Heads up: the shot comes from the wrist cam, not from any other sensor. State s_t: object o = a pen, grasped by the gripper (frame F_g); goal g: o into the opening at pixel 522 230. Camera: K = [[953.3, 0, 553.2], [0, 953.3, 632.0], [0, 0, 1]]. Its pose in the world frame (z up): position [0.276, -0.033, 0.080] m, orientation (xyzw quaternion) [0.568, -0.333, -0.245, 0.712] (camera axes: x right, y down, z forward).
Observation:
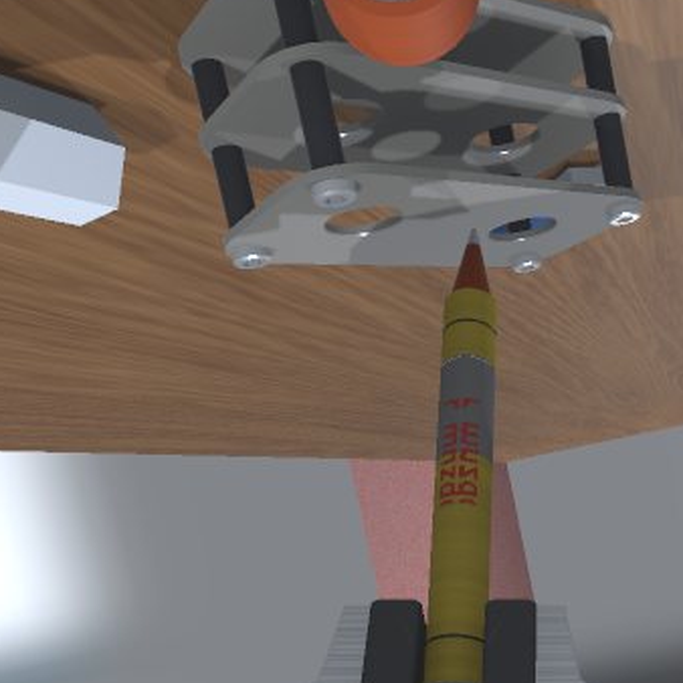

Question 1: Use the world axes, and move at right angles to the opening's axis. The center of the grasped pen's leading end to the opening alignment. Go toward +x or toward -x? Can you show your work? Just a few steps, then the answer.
Move to the right ≈ 8.3 mm, along [0.67, -0.74, 0.00]
Move away from the viewer ≈ 18.3 mm, along [-0.74, -0.67, 0.00]
x: 8.3 × 0.67 + 18.3 × -0.74 = -8.0 mm
Final answer: -x
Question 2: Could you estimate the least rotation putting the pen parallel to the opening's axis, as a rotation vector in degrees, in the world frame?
[28, -16, 0]
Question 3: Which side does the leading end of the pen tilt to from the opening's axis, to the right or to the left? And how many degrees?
10° right
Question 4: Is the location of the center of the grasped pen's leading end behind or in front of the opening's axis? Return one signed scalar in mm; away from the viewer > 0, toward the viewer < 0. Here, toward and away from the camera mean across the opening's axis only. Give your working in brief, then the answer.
Leading end at (474, 230), opening at (522, 230)
Gap along the axis ≈ 3.4 mm
Pushed straight in, it lands at (469, 209)
Its miss has a component of 31.5 px toward the viewer
Scale that way ≈ 1.72 px/mm
Offset = 31.5 / 1.72 = 18.3 mm
Final answer: -18.3
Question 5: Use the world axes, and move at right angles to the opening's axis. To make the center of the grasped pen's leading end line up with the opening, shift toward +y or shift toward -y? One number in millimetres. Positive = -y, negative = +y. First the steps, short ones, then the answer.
Move to the right ≈ 8.3 mm, along [0.67, -0.74, 0.00]
Move away from the viewer ≈ 18.3 mm, along [-0.74, -0.67, 0.00]
y: 8.3 × -0.74 + 18.3 × -0.67 = -18.4 mm
Final answer: 18.4
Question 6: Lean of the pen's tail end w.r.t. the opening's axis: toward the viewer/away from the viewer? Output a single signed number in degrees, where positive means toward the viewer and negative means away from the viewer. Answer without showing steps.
30
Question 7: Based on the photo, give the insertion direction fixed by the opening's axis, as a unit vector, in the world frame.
[0.00, 0.00, -1.00]
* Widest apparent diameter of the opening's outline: 70 px
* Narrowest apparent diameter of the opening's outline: 20 px
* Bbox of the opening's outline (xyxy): [488, 217, 556, 242]
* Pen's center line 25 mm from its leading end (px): (469, 353)
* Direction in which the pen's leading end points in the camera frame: [0.00, -0.93, 0.38]
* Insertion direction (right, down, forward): [-0.19, -0.97, -0.13]
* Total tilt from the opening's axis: 32°
